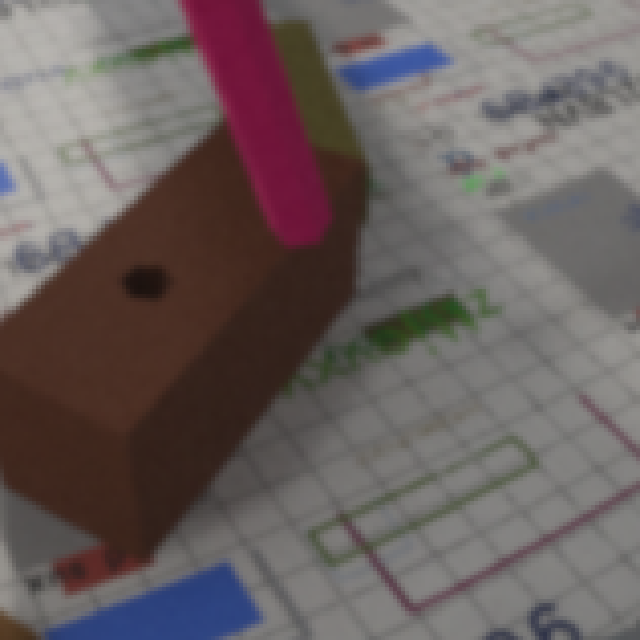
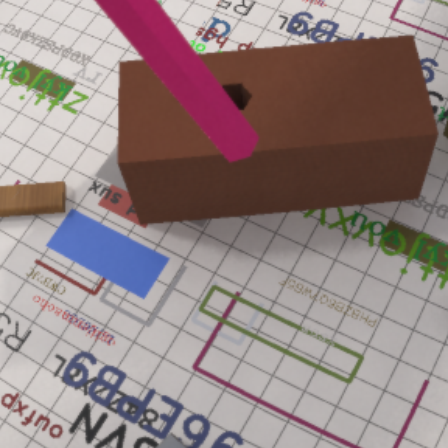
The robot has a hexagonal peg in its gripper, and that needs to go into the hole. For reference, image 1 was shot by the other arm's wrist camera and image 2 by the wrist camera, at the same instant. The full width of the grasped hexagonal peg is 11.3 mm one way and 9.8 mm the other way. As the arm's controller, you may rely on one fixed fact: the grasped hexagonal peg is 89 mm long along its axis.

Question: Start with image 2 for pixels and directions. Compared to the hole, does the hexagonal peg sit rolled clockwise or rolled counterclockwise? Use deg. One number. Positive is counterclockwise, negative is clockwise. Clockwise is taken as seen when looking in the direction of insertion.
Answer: 0
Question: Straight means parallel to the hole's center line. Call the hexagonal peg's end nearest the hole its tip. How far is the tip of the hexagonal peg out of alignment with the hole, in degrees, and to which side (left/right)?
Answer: 20 degrees, right
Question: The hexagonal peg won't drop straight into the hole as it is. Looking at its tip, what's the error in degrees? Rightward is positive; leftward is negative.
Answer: +20°
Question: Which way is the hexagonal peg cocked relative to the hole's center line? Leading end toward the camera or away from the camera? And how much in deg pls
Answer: Toward, 4°
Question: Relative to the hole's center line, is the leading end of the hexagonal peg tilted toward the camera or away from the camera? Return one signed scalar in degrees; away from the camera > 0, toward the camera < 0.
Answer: -4
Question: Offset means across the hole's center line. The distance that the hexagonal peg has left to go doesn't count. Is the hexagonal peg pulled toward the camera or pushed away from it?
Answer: pulled
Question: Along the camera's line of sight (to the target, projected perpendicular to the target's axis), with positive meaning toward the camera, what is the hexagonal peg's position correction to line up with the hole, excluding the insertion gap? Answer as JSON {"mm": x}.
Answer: {"mm": -35.4}
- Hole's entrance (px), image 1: [147, 281]
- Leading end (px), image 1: [301, 221]
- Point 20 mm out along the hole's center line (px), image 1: [140, 204]
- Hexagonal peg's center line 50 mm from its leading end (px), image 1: [228, 24]
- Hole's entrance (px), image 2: [233, 97]
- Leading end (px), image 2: [238, 143]
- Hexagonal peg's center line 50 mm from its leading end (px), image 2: [142, 21]
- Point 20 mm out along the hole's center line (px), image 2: [228, 57]
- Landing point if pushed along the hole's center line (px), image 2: [244, 196]
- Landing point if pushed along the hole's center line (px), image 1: [299, 339]
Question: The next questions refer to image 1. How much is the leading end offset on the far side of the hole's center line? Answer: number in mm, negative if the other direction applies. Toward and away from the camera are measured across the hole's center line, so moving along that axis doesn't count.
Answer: -18.8
